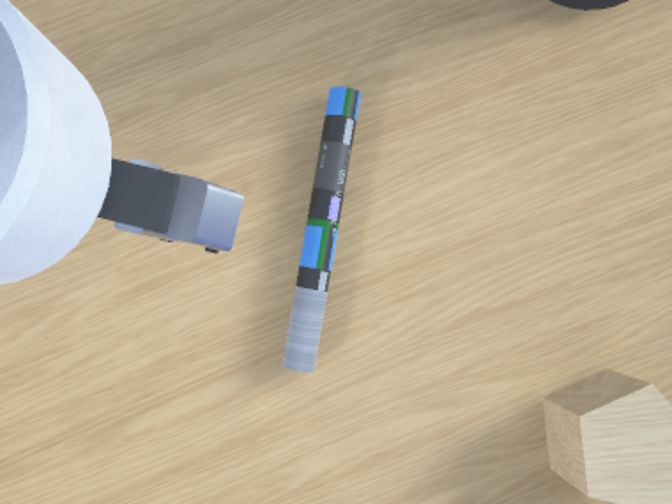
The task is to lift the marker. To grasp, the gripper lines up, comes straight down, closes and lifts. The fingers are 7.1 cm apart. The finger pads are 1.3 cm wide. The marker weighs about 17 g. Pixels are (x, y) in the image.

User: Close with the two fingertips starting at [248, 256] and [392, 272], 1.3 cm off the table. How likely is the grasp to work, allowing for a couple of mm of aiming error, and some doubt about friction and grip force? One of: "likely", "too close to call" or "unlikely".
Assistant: too close to call
